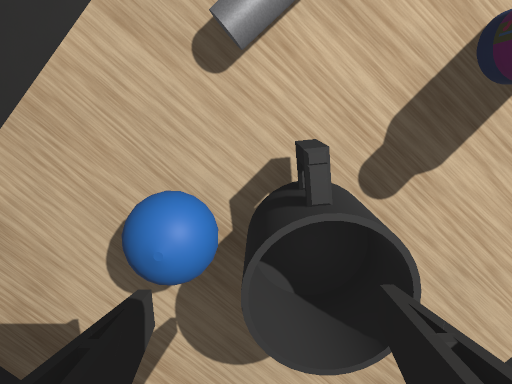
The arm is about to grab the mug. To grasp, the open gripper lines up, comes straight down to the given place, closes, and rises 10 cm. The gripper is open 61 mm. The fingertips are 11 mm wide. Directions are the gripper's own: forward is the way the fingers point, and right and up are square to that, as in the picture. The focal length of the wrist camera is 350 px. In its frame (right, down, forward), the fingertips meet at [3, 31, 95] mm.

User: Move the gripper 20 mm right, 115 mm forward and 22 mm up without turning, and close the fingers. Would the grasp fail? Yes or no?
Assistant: No

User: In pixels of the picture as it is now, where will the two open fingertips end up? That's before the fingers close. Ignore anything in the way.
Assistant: [243, 162] and [350, 159]

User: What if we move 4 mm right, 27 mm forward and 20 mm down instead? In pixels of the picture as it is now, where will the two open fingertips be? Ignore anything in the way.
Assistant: [192, 316] and [362, 313]

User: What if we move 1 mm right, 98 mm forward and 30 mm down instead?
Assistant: [212, 258] and [320, 256]
